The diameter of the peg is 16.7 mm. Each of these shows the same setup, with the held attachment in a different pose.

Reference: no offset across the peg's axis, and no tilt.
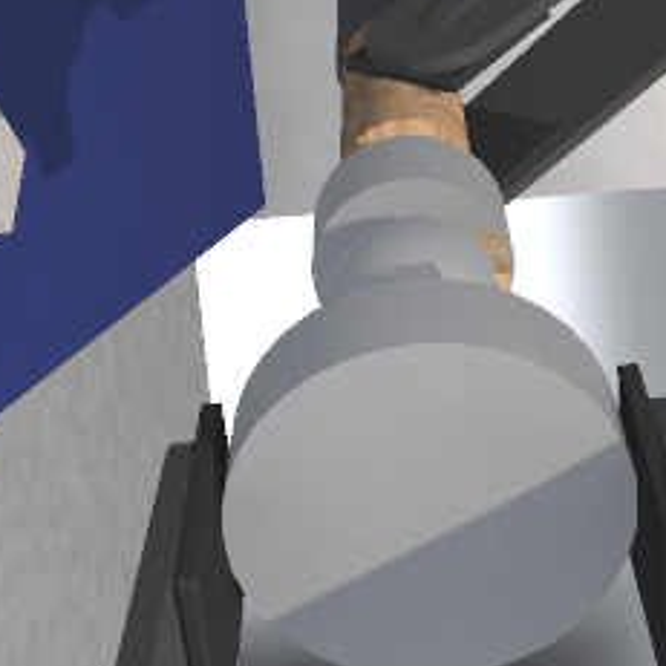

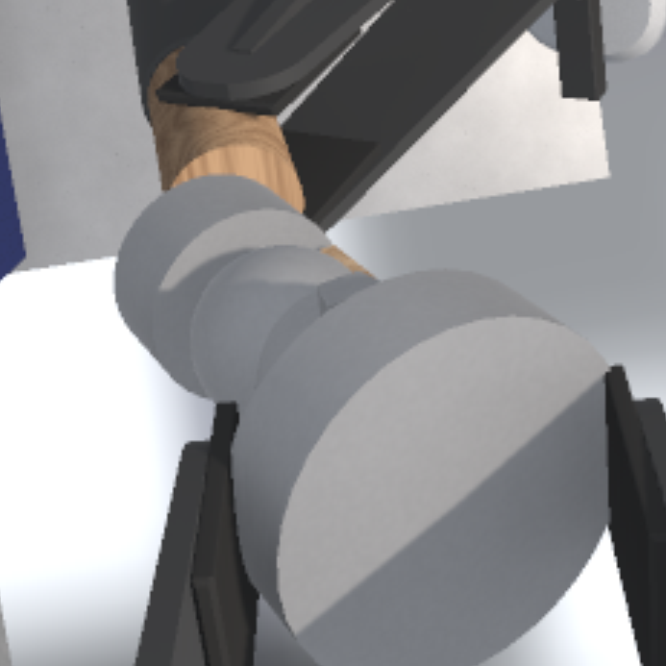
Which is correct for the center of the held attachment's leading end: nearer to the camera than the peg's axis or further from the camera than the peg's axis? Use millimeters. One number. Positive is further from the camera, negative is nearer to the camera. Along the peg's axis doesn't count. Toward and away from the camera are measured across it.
+0.6

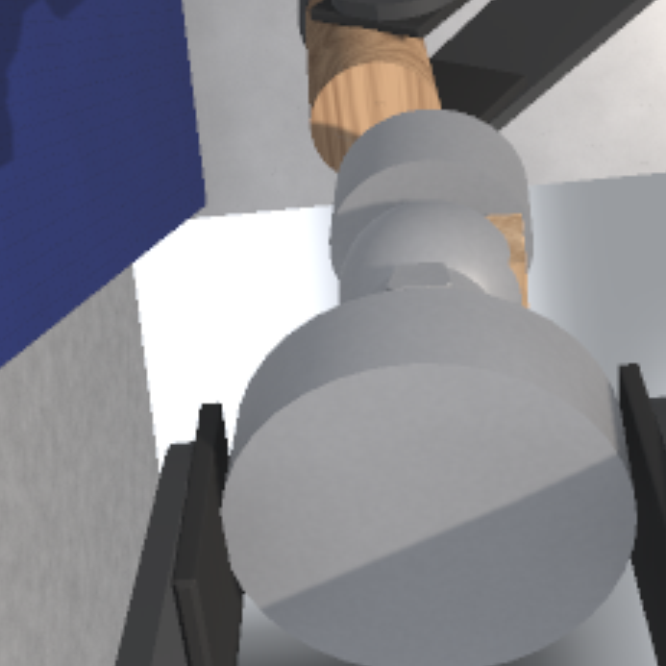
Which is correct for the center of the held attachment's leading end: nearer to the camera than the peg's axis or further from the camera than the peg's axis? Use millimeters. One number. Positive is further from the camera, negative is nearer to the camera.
+2.7
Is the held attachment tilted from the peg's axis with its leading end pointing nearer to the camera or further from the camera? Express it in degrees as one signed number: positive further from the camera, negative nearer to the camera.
-4

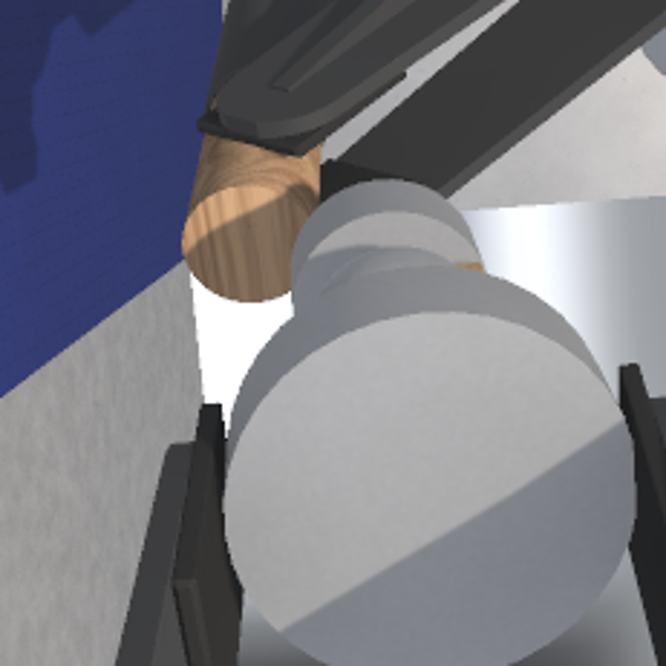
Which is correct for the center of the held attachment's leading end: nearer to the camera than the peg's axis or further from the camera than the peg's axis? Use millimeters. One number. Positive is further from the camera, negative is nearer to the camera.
-2.8
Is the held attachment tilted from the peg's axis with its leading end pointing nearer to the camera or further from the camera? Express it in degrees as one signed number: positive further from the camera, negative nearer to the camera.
+8

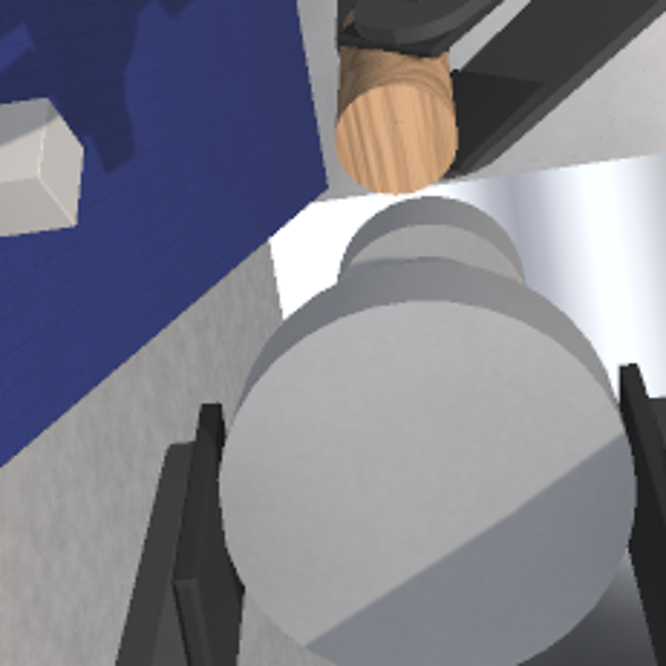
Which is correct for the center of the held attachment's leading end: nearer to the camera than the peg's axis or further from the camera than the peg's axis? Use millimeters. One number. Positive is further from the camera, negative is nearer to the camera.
+5.5
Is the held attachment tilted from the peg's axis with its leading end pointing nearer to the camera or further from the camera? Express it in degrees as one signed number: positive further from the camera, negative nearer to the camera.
+12

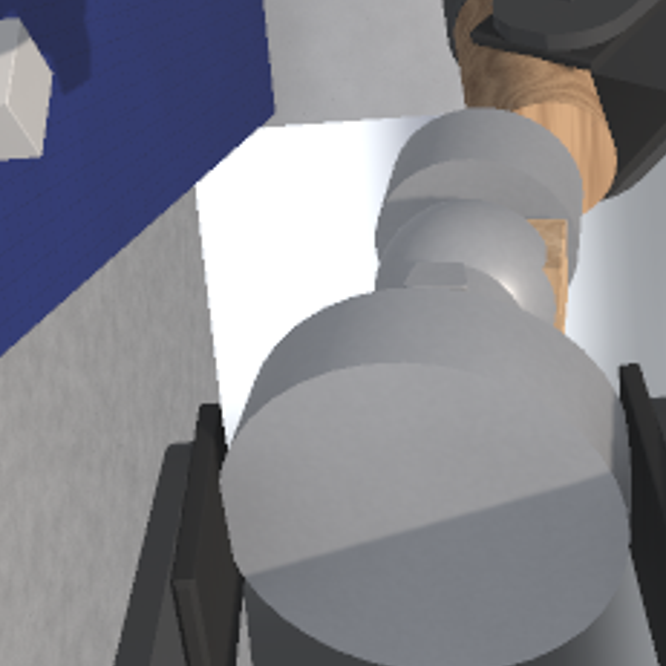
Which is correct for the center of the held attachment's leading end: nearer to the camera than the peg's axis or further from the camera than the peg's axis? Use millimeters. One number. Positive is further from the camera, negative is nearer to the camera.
+0.6

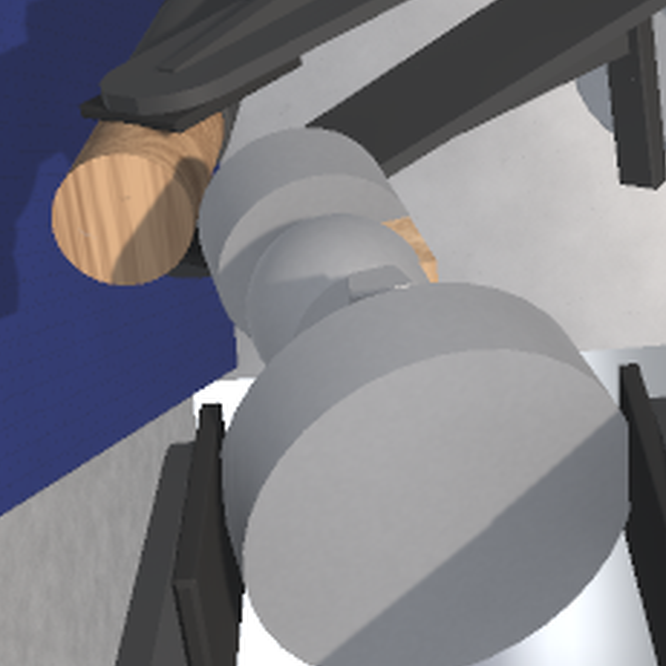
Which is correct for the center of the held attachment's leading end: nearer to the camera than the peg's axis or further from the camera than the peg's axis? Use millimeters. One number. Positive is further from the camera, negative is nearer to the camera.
-8.8
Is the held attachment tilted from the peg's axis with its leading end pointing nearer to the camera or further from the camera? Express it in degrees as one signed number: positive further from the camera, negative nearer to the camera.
-4

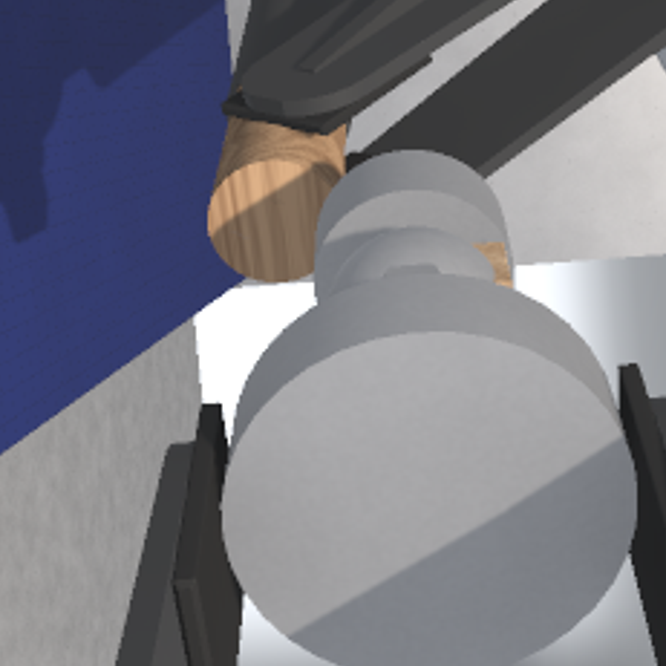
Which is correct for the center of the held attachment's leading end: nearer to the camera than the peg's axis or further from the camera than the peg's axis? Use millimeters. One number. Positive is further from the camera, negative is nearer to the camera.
-2.5
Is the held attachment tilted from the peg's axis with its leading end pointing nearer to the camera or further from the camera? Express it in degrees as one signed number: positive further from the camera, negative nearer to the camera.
0
